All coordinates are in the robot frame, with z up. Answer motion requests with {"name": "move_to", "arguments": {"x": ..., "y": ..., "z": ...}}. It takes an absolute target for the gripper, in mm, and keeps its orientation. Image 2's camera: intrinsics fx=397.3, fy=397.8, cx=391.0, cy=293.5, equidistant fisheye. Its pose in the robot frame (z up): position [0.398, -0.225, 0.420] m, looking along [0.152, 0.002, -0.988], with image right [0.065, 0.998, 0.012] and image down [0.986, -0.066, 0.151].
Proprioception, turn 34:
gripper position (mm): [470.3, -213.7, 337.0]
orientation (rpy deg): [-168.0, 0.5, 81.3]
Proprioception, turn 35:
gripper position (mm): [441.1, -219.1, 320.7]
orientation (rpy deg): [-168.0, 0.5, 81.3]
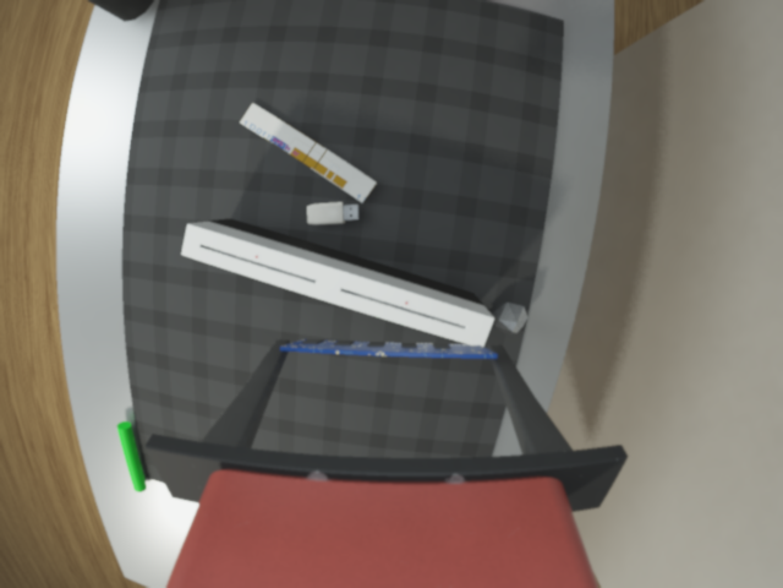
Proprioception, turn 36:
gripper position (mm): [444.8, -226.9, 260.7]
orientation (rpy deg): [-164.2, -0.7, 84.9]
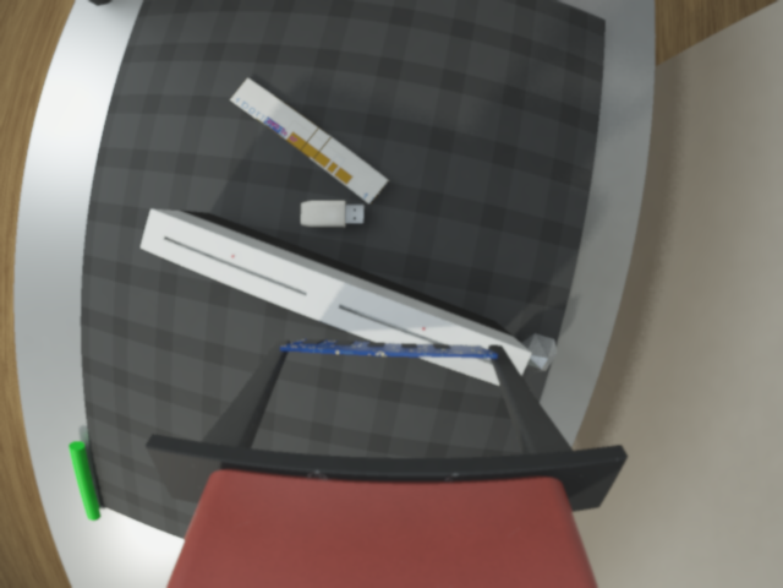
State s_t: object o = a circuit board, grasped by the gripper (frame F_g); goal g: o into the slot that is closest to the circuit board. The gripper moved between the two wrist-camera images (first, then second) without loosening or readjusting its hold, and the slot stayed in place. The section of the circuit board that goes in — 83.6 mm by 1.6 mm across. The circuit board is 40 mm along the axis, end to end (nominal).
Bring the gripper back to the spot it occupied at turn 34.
{"name": "move_to", "arguments": {"x": 470.3, "y": -213.7, "z": 337.0}}
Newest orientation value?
[-164.2, -0.7, 84.9]
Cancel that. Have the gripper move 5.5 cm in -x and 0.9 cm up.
{"name": "move_to", "arguments": {"x": 389.8, "y": -226.9, "z": 269.7}}
